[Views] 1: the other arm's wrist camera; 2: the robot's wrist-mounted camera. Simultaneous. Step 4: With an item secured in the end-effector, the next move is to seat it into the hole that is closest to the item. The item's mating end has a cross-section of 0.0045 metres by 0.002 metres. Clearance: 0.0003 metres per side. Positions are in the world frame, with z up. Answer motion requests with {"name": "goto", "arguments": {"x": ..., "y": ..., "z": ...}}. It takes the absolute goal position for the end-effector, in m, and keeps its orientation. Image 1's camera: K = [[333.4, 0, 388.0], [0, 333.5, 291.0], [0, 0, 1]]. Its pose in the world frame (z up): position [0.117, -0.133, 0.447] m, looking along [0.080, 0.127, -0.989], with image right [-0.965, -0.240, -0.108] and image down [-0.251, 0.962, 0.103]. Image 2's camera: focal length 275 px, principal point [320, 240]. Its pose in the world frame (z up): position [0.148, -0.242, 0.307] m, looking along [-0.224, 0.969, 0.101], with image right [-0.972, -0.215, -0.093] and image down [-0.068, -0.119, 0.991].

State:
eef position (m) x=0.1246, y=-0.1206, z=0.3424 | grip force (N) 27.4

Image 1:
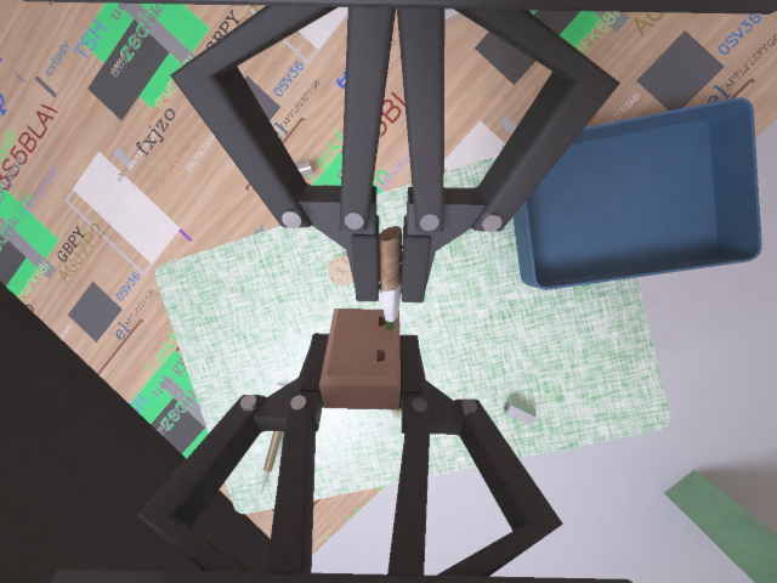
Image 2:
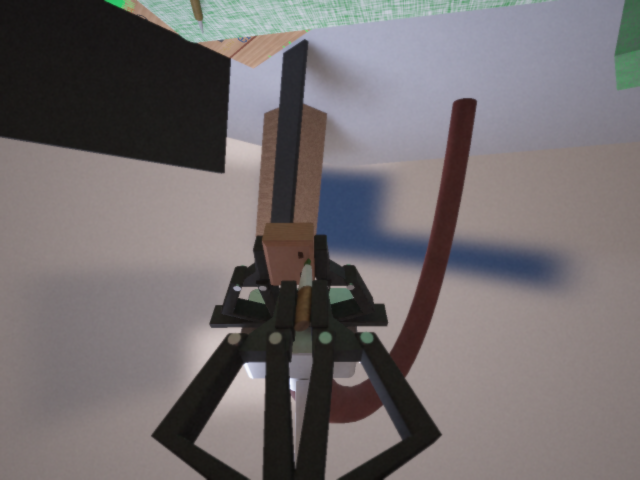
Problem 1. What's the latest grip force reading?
27.4 N
